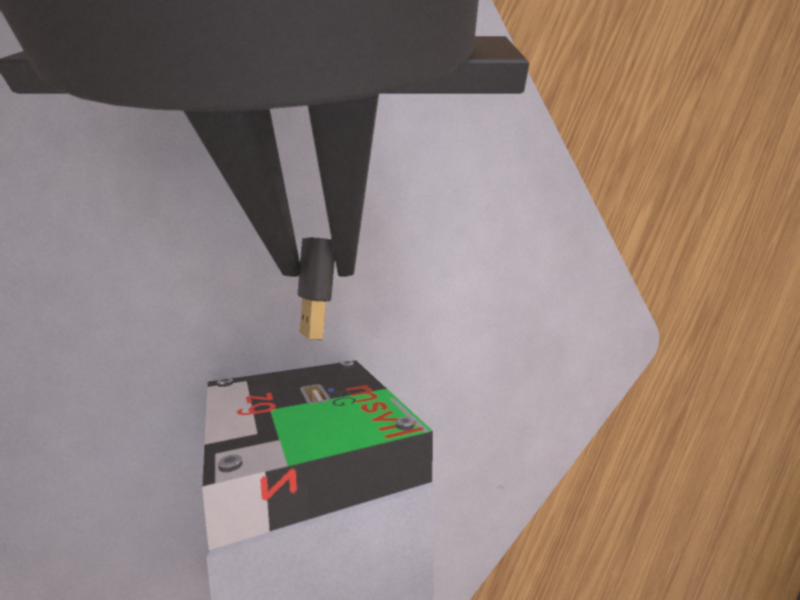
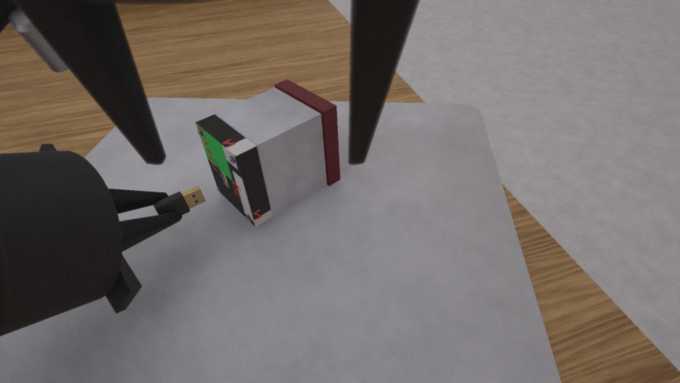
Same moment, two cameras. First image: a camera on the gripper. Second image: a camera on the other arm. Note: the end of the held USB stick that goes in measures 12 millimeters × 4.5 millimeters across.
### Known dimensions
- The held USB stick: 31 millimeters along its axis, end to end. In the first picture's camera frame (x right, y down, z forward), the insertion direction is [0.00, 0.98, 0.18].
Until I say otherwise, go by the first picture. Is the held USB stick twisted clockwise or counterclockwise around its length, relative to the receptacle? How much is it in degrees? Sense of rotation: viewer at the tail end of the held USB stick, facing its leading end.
3° counterclockwise
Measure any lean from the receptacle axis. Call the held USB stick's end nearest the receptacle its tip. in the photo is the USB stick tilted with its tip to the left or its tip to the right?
left
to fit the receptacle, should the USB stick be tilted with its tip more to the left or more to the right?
right
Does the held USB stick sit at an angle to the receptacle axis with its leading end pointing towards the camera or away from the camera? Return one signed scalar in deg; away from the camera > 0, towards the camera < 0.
-5
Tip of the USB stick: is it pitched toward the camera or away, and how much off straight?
Toward, 5°
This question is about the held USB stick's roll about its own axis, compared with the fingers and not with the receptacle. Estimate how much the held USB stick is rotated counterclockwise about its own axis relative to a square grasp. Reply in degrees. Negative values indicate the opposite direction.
+28
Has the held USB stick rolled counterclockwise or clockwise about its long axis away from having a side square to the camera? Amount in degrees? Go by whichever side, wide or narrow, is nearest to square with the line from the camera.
16° counterclockwise
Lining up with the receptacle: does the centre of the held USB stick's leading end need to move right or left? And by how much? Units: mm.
0.4 mm right
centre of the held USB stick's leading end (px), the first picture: (310, 336)
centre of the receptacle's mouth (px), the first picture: (314, 393)
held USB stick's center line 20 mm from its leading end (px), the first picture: (315, 273)
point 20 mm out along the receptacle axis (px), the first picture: (312, 333)
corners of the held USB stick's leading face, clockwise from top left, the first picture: (299, 332), (312, 333), (323, 339), (308, 339)
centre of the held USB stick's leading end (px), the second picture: (201, 193)
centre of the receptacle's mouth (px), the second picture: (224, 179)
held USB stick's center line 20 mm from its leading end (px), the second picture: (173, 206)
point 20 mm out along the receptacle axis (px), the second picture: (199, 192)
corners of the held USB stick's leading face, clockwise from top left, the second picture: (197, 185), (199, 188), (205, 201), (203, 198)
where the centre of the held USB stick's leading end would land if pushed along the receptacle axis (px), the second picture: (225, 181)
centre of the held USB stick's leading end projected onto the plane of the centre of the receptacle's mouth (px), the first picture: (313, 391)
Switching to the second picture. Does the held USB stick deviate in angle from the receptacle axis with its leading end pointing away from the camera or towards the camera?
towards
